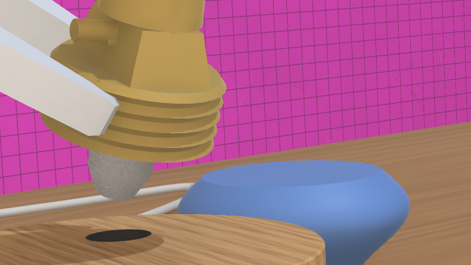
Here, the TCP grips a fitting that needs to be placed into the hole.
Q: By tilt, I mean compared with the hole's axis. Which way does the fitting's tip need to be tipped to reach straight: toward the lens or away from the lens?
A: Toward the lens, by 14°.
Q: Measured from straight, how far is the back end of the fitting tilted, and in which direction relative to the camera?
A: 14°, toward the camera
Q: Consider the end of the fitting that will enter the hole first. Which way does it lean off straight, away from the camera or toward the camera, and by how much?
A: Away from the camera, 14°
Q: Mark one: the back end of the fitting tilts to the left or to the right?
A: right
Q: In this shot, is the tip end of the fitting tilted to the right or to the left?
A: It's tilted to the left.
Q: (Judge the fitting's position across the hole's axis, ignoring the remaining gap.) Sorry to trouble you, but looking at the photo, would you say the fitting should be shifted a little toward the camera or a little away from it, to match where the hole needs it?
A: away
